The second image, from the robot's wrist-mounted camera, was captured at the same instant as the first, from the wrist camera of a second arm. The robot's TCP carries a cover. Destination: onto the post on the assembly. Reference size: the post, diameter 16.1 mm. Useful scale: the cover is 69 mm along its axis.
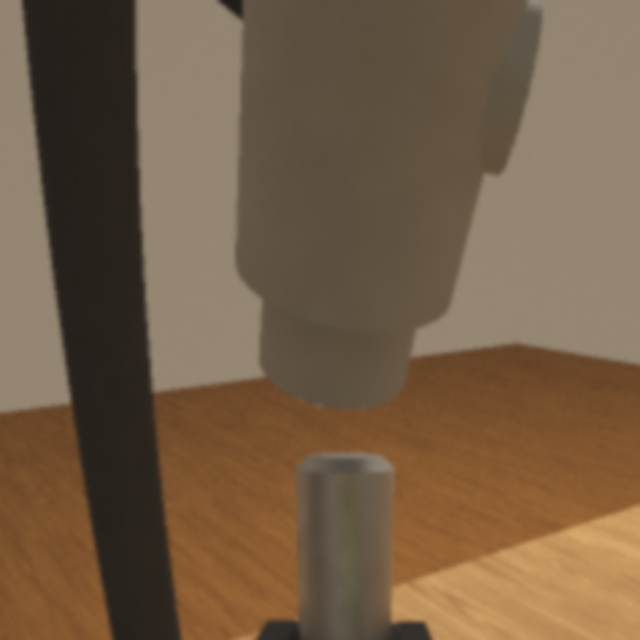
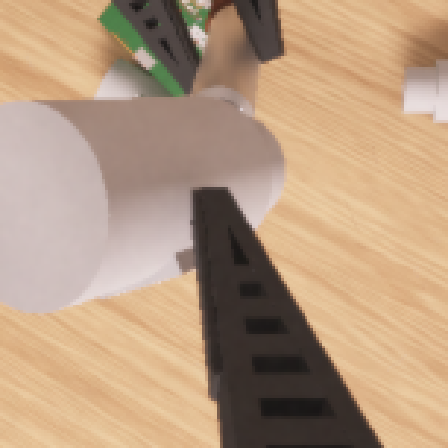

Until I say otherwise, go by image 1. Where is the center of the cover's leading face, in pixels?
(332, 367)

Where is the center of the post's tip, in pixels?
(345, 455)

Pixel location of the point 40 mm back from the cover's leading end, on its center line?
(372, 91)

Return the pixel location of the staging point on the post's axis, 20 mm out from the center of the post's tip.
(344, 326)

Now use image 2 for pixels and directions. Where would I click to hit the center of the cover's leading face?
(235, 167)

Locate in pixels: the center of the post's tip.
(218, 120)

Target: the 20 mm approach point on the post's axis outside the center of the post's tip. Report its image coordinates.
(210, 164)

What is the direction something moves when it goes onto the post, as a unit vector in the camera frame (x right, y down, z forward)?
[0.20, -0.50, 0.84]

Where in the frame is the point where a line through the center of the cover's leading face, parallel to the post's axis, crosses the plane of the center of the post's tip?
(239, 137)

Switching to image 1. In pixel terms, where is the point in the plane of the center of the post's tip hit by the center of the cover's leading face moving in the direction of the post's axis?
(333, 452)

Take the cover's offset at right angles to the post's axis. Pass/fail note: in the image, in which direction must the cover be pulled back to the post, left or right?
Right

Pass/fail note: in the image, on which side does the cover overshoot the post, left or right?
Left

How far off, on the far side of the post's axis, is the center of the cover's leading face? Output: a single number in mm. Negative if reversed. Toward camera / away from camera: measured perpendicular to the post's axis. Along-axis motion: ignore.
6.3

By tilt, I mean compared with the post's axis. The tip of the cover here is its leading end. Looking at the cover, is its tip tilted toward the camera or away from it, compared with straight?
away

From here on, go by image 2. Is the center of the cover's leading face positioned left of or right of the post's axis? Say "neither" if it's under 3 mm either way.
right

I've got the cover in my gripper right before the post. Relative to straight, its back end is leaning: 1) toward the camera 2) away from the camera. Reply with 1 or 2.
1
